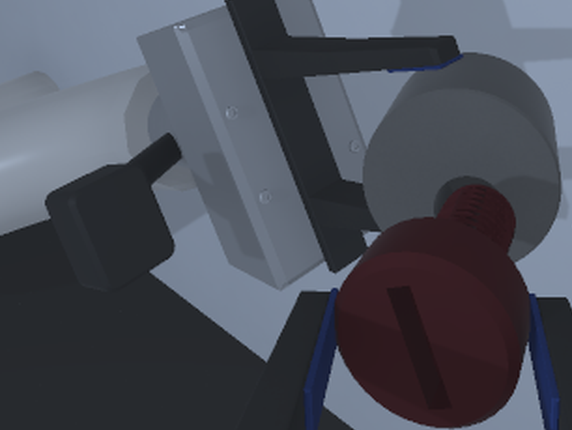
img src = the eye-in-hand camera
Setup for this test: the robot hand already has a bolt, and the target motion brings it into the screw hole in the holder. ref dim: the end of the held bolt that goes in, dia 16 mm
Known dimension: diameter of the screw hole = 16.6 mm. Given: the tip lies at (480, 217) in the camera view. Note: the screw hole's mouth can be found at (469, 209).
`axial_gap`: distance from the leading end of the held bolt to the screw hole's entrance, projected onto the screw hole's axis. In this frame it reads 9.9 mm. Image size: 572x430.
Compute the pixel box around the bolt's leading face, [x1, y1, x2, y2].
[447, 185, 514, 248]

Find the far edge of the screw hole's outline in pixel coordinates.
(464, 242)

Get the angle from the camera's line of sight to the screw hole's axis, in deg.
27 degrees

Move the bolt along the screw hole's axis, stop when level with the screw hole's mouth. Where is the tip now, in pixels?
(483, 196)

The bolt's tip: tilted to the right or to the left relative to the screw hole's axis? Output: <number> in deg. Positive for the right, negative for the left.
8

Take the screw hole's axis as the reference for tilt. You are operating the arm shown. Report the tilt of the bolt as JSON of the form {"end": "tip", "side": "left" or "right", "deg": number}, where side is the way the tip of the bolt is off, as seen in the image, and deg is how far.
{"end": "tip", "side": "right", "deg": 8}

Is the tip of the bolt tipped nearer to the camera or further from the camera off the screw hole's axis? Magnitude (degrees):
nearer, 1 degree

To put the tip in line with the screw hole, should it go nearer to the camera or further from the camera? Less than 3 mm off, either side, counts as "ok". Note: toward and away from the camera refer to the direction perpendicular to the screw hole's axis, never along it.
further

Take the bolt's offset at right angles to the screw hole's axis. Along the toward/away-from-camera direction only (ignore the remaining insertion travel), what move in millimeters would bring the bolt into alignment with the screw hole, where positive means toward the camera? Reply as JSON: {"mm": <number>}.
{"mm": -4}

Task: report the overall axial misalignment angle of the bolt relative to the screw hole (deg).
9 degrees
